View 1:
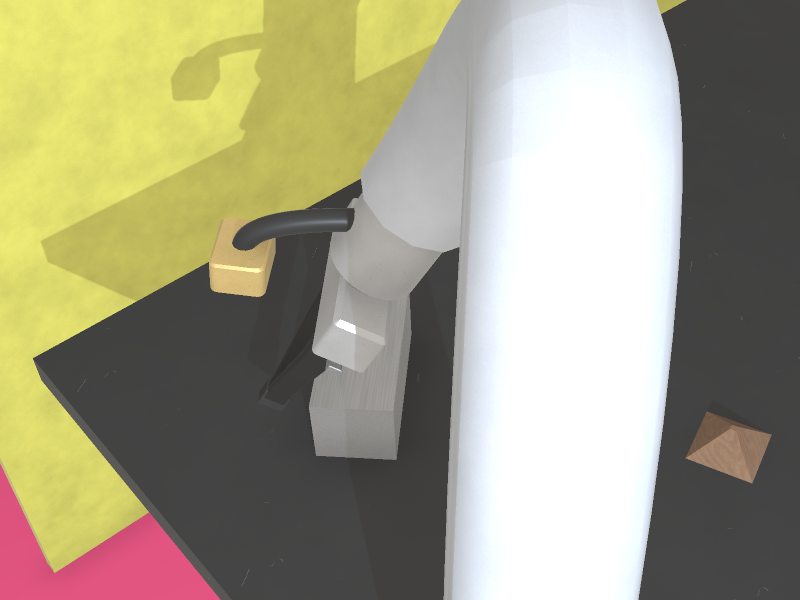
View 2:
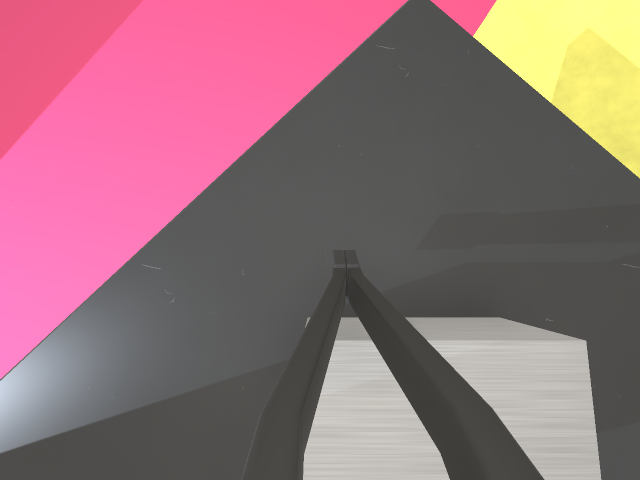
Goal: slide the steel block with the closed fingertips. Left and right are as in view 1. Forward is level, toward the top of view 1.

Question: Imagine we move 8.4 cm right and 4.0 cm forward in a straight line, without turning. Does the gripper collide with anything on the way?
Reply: Yes
